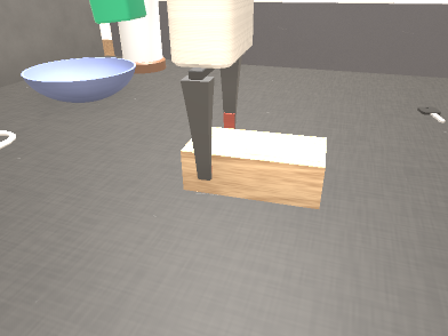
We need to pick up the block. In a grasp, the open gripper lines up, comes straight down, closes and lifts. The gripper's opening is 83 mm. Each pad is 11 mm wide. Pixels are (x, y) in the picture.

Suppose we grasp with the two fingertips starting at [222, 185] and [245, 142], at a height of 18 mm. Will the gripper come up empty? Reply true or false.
false
